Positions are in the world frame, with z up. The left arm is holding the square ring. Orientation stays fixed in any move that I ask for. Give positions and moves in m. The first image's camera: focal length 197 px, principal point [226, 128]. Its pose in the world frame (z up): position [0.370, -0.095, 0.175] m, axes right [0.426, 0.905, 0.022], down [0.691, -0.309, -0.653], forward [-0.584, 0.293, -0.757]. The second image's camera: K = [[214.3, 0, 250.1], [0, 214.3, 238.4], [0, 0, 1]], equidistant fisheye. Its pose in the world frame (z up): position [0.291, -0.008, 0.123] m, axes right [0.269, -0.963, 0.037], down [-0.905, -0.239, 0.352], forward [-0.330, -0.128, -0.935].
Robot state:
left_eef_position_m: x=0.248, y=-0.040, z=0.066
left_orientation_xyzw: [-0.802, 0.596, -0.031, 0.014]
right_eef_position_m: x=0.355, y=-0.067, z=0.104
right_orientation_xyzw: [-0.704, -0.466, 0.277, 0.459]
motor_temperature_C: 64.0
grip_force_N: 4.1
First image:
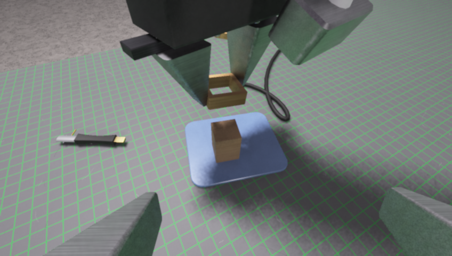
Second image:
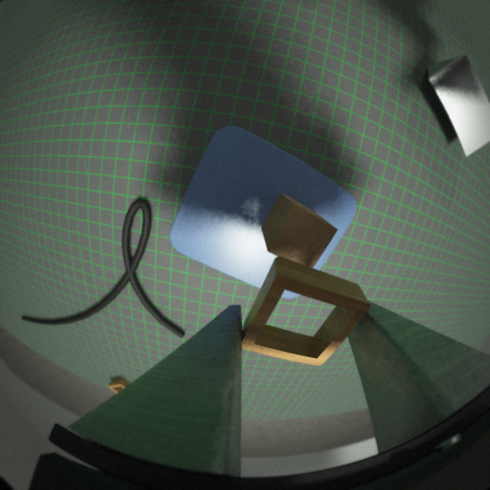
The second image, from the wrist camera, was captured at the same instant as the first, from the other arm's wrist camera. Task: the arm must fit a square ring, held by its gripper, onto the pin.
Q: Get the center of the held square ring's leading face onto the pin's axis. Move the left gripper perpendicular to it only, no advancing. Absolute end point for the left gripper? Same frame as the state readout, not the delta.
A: x=0.264, y=-0.042, z=0.066

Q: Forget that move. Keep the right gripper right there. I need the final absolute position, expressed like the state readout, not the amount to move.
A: x=0.355, y=-0.067, z=0.104
